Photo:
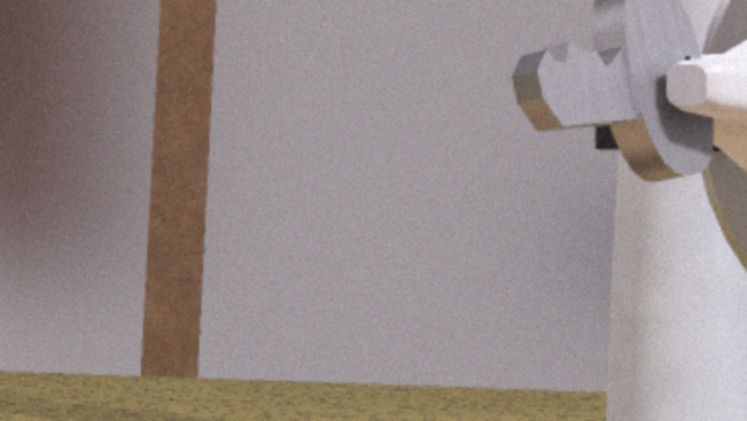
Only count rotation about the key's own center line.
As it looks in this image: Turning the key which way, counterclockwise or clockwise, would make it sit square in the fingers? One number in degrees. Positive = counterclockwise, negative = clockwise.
-12
